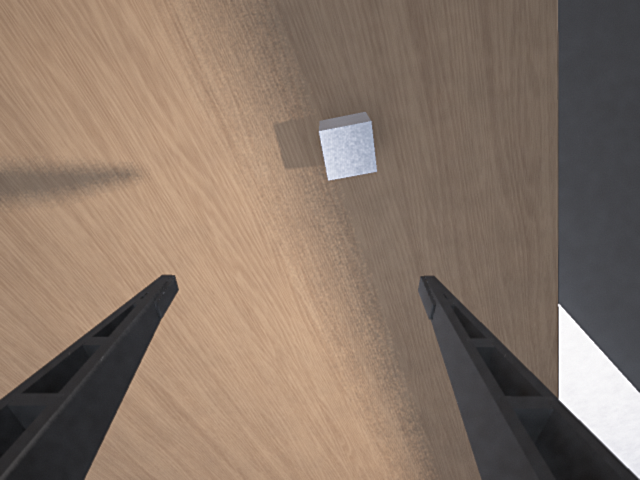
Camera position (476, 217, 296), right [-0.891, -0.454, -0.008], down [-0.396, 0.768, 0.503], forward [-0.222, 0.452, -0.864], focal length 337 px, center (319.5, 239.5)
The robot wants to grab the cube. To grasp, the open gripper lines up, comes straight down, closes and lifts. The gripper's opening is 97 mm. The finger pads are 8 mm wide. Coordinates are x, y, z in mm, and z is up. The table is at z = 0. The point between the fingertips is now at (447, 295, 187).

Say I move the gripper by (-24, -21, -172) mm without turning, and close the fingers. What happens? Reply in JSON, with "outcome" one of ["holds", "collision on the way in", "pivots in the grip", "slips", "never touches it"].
{"outcome": "holds"}

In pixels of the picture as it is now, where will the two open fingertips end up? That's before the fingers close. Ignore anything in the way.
(289, 148) and (406, 148)
